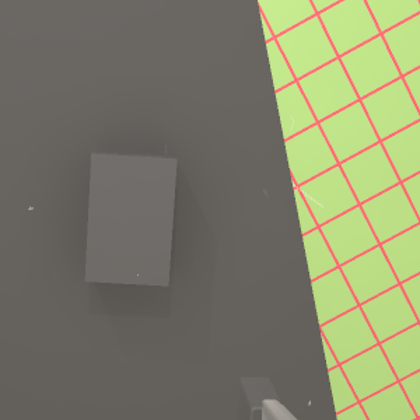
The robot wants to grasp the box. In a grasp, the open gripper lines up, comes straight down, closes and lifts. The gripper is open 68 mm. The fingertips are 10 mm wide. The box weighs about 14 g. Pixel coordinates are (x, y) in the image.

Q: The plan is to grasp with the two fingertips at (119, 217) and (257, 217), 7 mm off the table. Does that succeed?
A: No.
